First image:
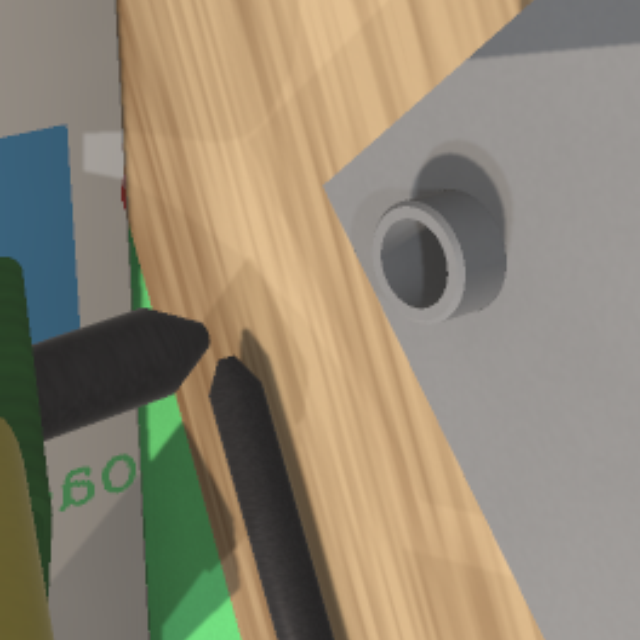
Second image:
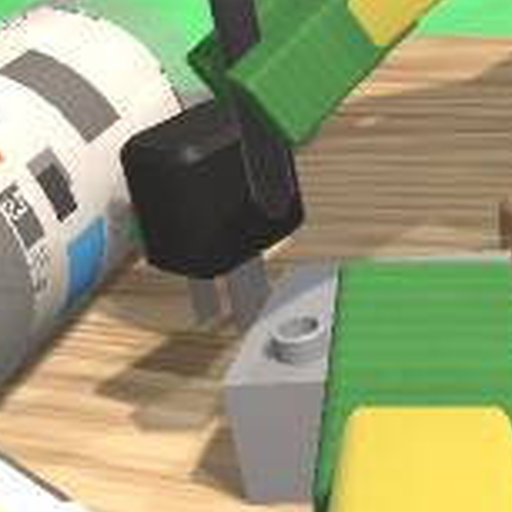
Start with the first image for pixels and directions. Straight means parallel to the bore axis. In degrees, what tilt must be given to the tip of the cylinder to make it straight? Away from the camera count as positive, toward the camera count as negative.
+5°
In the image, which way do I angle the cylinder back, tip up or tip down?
Tip down
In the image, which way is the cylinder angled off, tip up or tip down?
Tip up
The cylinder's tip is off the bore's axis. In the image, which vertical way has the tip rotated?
Up
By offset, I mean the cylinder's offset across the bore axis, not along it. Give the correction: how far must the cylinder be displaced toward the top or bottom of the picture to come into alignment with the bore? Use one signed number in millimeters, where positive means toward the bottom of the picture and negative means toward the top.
-0.8 mm
